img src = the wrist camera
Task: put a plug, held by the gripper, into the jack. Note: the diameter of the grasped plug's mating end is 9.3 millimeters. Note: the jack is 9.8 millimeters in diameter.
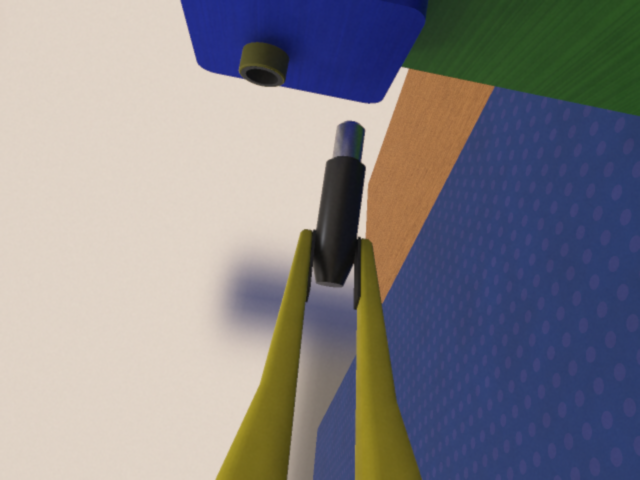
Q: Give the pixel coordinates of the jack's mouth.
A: (261, 76)
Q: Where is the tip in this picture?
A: (351, 125)
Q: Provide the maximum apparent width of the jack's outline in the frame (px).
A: 33 px
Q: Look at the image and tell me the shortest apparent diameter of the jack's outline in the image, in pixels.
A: 14 px
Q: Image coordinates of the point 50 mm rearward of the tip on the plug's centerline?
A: (330, 278)
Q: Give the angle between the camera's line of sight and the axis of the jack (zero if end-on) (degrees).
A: 65°
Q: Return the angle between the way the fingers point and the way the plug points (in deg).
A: 35°
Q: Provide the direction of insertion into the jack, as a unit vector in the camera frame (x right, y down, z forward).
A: [0.16, -0.97, 0.16]
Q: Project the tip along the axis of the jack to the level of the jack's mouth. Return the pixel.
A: (354, 109)
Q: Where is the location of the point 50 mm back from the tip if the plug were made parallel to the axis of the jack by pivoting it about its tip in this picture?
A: (326, 279)
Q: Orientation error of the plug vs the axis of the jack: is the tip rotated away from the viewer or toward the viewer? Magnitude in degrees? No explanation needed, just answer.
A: Away, 5°
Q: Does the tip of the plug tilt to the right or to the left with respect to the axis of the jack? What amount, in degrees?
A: Left, 1°
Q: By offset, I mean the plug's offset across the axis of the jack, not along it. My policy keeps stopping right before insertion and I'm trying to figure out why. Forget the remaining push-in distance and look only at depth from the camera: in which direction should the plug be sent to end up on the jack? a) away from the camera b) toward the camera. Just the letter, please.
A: b
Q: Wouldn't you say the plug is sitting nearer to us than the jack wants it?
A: No
